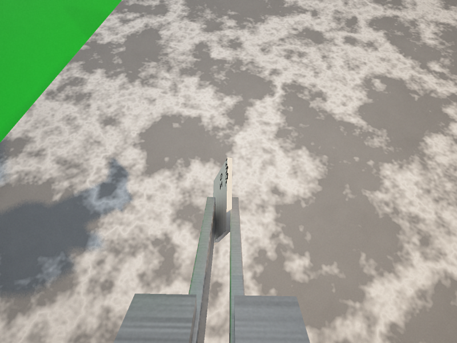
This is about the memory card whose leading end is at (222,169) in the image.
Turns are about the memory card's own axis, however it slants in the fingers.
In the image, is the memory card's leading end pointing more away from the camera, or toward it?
away
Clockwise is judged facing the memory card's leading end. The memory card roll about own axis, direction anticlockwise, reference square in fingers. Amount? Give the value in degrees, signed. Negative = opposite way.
17
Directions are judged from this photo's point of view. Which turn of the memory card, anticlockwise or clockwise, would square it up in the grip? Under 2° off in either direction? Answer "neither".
anticlockwise
